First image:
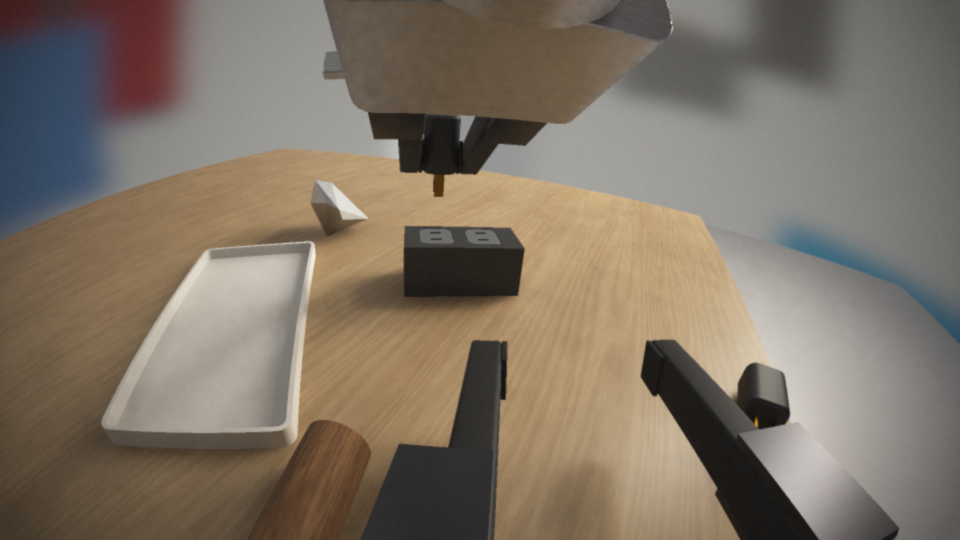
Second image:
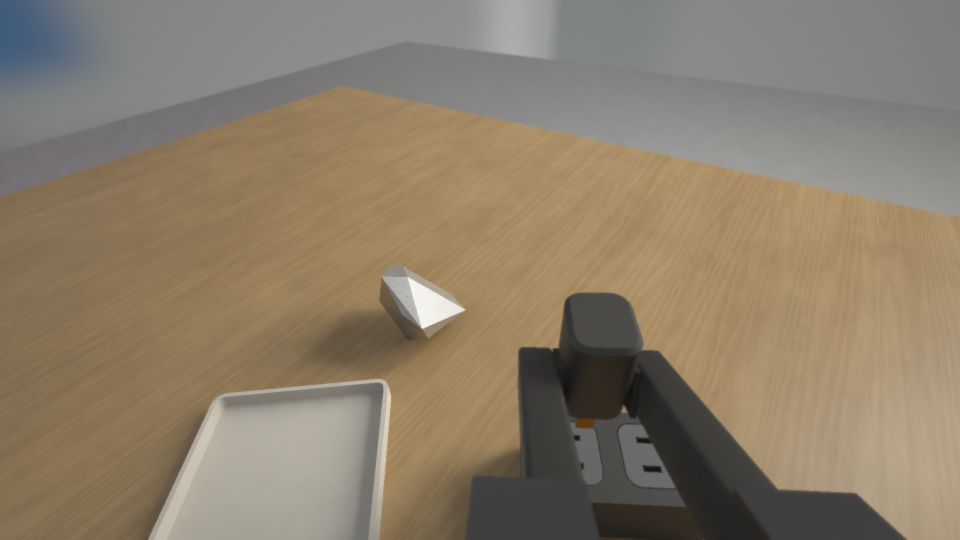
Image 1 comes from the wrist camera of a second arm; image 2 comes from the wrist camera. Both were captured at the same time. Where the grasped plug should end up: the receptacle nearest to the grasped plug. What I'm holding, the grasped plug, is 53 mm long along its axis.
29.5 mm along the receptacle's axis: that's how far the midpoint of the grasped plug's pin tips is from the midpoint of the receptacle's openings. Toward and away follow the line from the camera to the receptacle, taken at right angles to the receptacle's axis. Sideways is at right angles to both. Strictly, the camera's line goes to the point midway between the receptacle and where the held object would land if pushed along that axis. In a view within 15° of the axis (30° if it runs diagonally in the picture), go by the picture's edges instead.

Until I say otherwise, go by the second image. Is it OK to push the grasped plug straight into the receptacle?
Not yet. Shift the grasped plug 1 mm to the near side. Then guide it straight in.
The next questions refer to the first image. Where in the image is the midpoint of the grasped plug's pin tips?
(437, 194)
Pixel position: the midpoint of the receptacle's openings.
(435, 235)
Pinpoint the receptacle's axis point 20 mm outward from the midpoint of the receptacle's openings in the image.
(437, 208)
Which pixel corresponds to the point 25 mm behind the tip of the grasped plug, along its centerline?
(439, 157)
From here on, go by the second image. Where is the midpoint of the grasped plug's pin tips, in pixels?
(581, 412)
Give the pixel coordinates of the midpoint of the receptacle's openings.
(573, 451)
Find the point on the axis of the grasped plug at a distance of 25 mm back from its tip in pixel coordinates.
(590, 373)
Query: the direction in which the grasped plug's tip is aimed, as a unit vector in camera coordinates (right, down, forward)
[0.03, 0.77, 0.63]
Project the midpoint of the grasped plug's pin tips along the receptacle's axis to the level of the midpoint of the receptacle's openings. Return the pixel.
(573, 449)
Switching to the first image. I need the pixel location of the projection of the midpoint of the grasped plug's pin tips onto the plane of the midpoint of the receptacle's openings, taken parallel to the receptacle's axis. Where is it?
(436, 235)
